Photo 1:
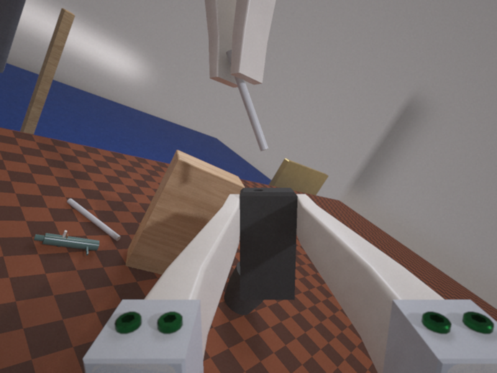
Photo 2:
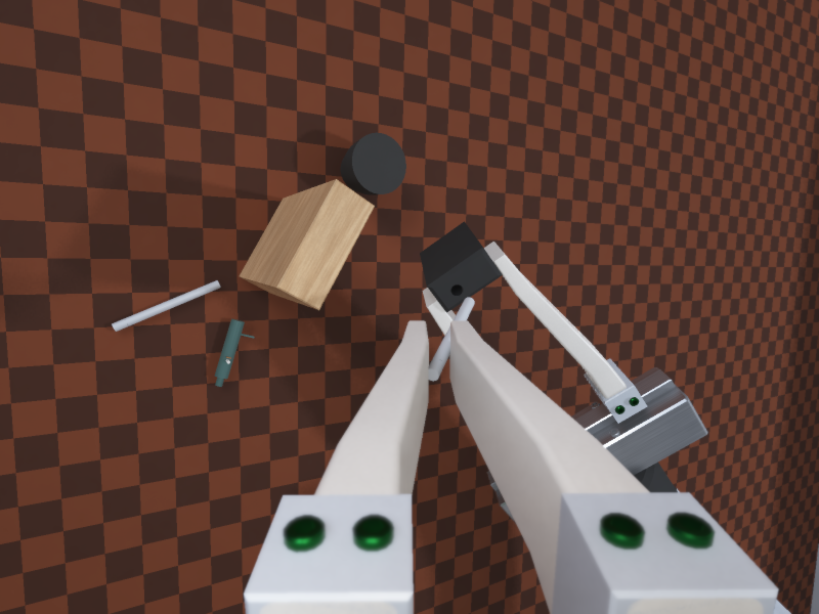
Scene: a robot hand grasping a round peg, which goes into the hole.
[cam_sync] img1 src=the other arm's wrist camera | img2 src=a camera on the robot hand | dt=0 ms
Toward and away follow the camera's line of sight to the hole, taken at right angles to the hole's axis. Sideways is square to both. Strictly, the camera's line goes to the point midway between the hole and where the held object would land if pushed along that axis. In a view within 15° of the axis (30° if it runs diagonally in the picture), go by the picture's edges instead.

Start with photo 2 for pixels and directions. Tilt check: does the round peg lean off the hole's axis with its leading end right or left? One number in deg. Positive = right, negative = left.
21
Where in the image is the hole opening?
(456, 290)
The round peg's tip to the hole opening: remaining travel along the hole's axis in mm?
22 mm
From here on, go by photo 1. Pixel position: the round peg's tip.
(264, 149)
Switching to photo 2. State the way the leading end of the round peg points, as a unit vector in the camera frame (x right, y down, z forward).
[0.32, -0.42, 0.85]
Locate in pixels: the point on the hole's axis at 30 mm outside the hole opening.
(466, 315)
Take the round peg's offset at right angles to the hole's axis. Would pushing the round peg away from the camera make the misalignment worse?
No
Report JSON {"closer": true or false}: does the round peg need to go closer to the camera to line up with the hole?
{"closer": false}
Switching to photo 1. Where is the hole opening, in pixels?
(258, 190)
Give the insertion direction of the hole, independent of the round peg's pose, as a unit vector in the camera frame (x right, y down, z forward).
[0.00, 0.98, 0.18]
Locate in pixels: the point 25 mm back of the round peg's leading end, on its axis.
(248, 105)
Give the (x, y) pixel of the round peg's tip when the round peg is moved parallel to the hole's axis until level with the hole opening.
(264, 189)
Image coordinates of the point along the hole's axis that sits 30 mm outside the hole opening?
(258, 133)
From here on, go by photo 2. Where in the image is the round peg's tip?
(469, 302)
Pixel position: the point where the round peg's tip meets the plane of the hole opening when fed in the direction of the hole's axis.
(462, 285)
